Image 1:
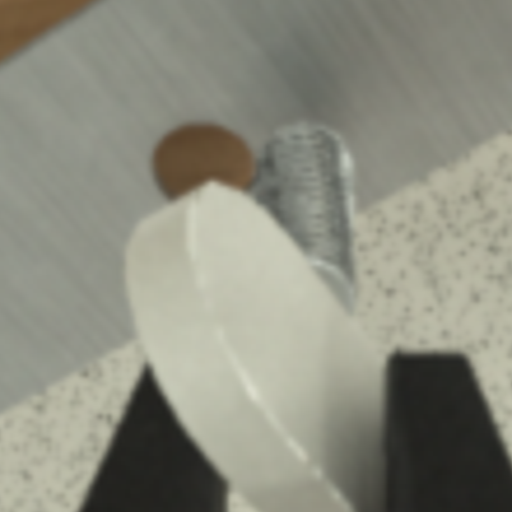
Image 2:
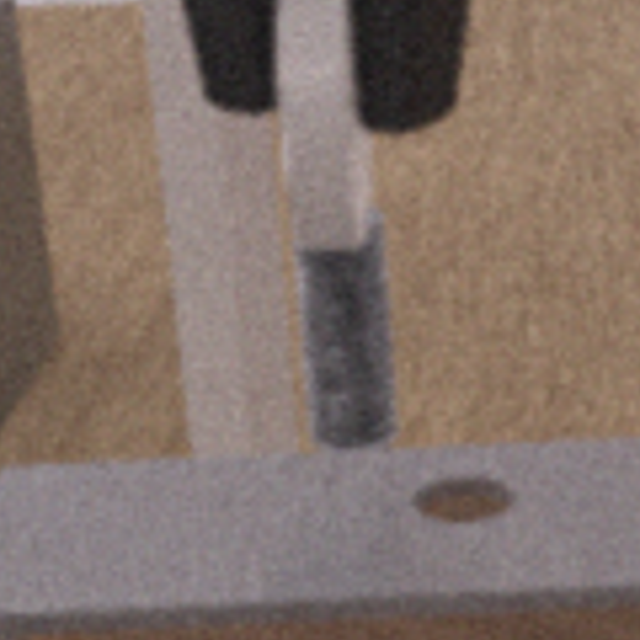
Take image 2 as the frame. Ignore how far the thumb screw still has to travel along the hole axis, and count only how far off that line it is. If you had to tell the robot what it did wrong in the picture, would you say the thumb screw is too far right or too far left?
I'd say it's too far left.
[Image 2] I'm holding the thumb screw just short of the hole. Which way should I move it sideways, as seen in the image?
Right.
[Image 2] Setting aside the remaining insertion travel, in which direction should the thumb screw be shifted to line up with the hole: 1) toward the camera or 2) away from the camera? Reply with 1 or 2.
1
